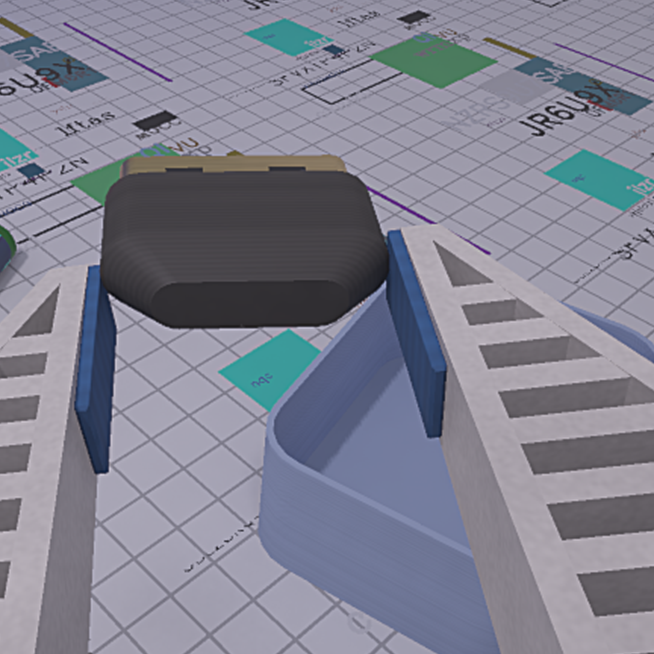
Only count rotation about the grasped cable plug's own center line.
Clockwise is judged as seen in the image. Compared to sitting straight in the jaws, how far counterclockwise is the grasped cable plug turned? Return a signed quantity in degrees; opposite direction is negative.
-7.5

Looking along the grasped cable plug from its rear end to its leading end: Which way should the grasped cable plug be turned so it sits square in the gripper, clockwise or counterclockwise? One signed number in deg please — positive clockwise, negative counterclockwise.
-7.5
